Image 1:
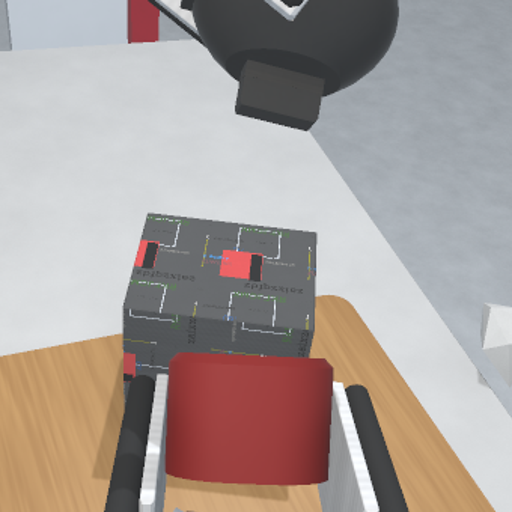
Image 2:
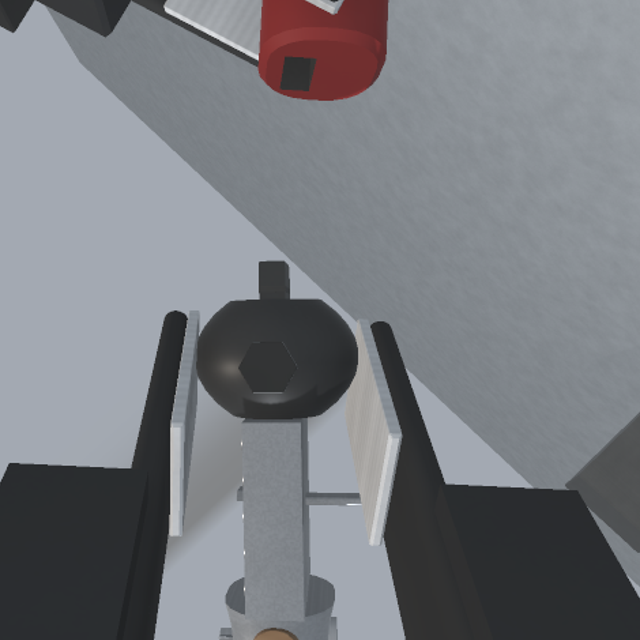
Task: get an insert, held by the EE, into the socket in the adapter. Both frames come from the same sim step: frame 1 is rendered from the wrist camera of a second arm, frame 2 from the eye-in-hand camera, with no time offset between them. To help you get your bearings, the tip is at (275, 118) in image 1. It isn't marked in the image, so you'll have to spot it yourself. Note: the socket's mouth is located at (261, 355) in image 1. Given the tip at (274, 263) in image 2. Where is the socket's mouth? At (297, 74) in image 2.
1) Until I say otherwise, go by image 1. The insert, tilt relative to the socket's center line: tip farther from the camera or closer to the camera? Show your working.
If it were straight, the insert would be seen about 106° from end-on
It's seen about 111° from end-on
Its back end leans 111 - 106 = 5° farther from the camera, so its tip points closer to the camera
Answer: closer

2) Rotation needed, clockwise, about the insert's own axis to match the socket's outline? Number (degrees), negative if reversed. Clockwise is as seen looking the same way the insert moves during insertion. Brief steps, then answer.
Across its tip, its midline runs from (238, 109) to (311, 127)
Matched to the socket, that would run from (237, 111) to (312, 125)
So it's rolled about 8° counterclockwise
Answer: 8

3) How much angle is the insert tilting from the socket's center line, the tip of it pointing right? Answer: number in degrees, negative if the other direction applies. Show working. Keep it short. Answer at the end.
Tip at (275, 118)
10 mm back along its center line: (288, 41)
If it were straight, that would be at (279, 37)
The difference has a component of 10.0 px right
At about 7.94 px/mm, that's 10.0 / 7.94 = 1.3 mm
Its back end leans asin(1.3 / 10) = 7° that way, so its tip points left
Answer: -7

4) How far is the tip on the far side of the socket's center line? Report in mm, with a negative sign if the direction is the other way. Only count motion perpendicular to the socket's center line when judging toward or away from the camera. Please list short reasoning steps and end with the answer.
Image 1: tip at (275, 118), socket at (261, 355)
Image 2: tip at (274, 263), socket at (297, 74)
Let g be the gap along the axis, d the offset away from image 1's camera, and s the offset to the right in image 1
s ≈ 0.3 mm
In image 1 it looks 30.0 mm out along the axis: 1.0 g = 30.0
In image 2 it looks -1.9 mm across the axis (right is positive): 0.99 d - 0.15 s = -1.9
Solving: g = 30.0 mm, d = -1.9 mm
Answer: -1.9

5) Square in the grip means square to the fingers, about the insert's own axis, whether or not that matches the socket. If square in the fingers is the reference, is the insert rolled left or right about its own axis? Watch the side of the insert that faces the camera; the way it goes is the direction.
right

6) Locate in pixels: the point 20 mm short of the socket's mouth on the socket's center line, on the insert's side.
(268, 201)

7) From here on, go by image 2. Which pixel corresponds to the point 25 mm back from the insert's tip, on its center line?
(277, 429)

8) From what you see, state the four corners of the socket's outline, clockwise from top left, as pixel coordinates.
(284, 56), (316, 58), (308, 91), (279, 89)

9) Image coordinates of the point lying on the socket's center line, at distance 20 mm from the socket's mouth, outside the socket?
(290, 199)

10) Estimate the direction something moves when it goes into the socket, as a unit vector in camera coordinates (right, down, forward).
[0.06, -0.99, 0.12]

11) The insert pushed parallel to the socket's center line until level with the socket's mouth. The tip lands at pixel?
(284, 74)

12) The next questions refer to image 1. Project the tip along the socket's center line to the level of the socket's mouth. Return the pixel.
(263, 355)
